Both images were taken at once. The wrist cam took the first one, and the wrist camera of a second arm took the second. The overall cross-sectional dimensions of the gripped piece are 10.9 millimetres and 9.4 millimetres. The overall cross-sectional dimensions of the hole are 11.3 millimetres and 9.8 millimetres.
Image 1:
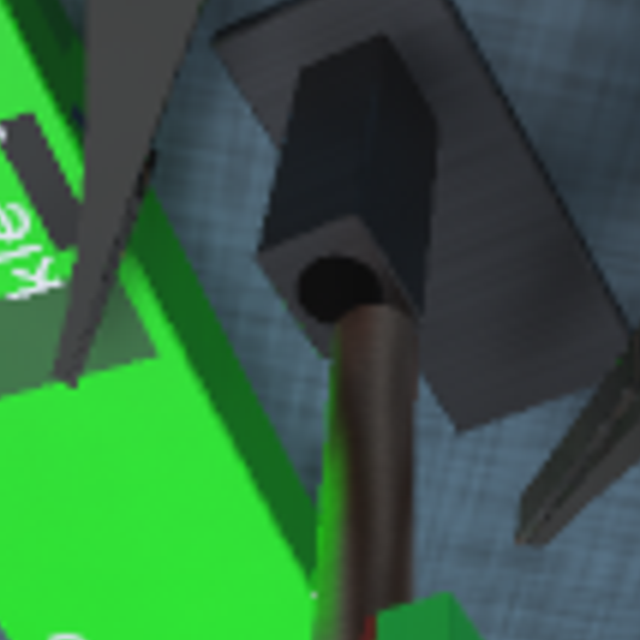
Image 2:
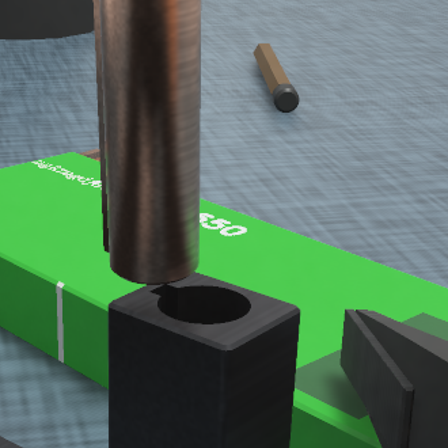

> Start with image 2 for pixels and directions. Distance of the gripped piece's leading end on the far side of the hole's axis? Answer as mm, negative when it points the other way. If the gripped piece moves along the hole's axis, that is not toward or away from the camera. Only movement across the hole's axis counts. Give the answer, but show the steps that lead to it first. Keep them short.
Image 2: tip at (154, 266), hole at (204, 304)
Image 1: tip at (375, 337), hole at (339, 291)
Let g be the gap along the axis, d the offset away from image 2's camera, and s the offset to the right in image 2
s ≈ -5.3 mm
In image 2 it looks 3.7 mm out along the axis: 0.91 g + 0.41 d + 0.01 s = 3.7
In image 1 it looks 4.3 mm out along the axis: 0.59 g + 0.78 d - 0.21 s = 4.3
Solving: g = 3.5 mm, d = 1.5 mm
Answer: 1.5
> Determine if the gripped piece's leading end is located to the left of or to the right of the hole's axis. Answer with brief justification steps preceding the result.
Tip at (154, 266), hole at (204, 304)
Gap along the axis ≈ 3.5 mm
Pushed straight in, it lands at (154, 296)
Its miss has a component of 50.1 px left
Scale that way ≈ 9.52 px/mm
Offset = 50.1 / 9.52 = 5.3 mm
Answer: left
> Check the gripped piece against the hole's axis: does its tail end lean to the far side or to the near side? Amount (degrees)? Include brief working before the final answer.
If it were straight, the gripped piece would be seen about 67° from end-on
It's seen about 64° from end-on
Its tail end leans 67 - 64 = 3° to the near side, so its tip points to the far side
Answer: near side, 3°
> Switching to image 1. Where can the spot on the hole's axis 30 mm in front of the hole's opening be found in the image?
(312, 471)
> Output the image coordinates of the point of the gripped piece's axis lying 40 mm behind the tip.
(365, 583)
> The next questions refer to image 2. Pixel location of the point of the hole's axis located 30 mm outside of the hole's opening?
(215, 6)
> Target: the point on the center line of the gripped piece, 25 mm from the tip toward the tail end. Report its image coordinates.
(150, 23)
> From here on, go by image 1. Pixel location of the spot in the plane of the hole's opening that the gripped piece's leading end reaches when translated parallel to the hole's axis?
(377, 318)
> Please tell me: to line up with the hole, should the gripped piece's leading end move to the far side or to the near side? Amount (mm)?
near side, 3.0 mm
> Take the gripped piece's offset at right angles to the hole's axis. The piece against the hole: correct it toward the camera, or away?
toward the camera
